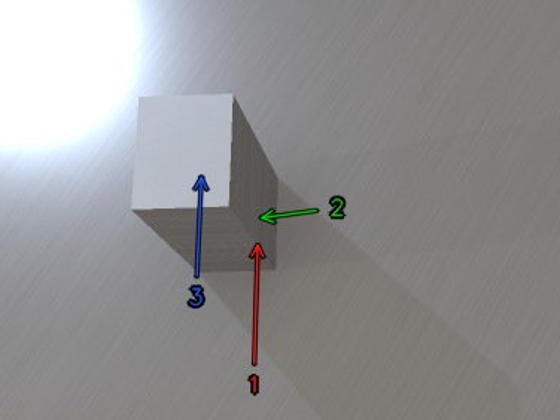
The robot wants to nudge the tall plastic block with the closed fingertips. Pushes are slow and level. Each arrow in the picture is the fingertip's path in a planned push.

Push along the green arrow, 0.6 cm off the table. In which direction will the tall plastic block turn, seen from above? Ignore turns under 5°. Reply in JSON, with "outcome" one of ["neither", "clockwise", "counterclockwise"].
{"outcome": "neither"}
